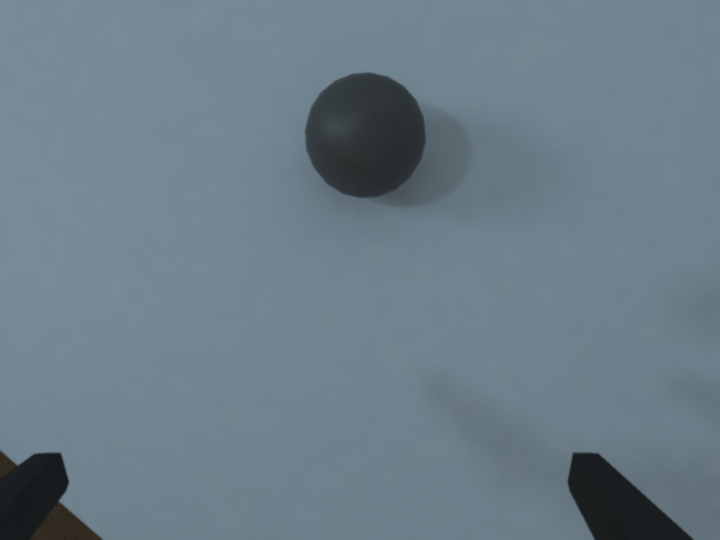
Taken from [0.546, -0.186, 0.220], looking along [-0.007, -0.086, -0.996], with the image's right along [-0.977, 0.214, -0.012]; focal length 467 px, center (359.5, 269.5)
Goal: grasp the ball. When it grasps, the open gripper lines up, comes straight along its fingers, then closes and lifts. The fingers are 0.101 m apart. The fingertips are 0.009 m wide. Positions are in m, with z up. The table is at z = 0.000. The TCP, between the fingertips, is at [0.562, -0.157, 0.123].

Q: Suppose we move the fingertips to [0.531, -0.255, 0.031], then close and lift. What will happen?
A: It's held firmly, and lifts cleanly.
